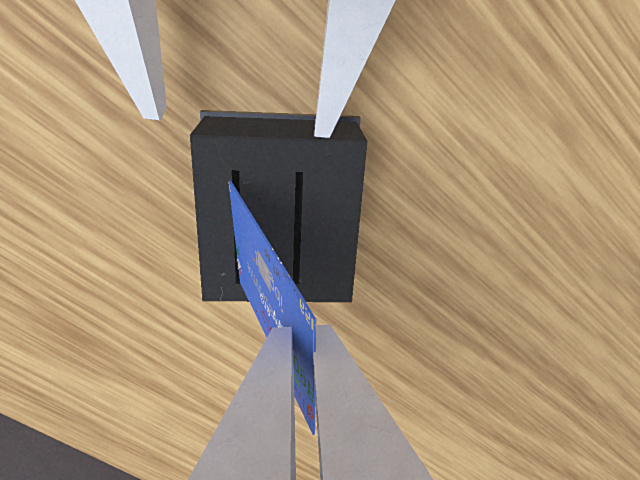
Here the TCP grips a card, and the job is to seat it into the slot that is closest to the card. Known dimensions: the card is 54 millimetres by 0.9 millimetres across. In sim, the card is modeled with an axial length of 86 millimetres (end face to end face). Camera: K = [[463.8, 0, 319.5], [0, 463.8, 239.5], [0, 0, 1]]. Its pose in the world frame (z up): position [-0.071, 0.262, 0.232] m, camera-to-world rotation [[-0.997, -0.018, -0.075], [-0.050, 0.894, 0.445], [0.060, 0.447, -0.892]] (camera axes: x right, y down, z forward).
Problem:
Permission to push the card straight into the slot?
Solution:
No. Swing the card's back end 23 degrees left and 2 degrees towards the camera, pivoting on its tip. Roll it 4 degrees clockwise, as seen from its back end. Then push it straight in.
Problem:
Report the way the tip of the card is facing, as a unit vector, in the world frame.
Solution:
[0.36, -0.12, -0.92]
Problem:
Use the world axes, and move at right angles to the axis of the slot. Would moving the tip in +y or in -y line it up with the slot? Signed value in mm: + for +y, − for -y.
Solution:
0.2
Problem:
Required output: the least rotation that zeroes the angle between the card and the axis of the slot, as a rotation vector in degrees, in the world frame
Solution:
[7, 21, 0]
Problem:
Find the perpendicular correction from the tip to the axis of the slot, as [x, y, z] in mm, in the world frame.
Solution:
[-0.2, 0.2, 0.0]
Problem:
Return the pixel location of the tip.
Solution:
(235, 235)
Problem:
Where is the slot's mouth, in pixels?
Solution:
(237, 230)
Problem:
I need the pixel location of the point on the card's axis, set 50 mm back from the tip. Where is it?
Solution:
(274, 307)
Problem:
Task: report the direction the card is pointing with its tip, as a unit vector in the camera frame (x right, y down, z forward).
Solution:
[-0.41, -0.53, 0.74]
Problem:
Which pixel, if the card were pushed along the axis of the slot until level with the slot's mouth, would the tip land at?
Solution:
(236, 230)
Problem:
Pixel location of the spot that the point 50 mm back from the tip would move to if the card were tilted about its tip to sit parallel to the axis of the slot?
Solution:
(220, 298)
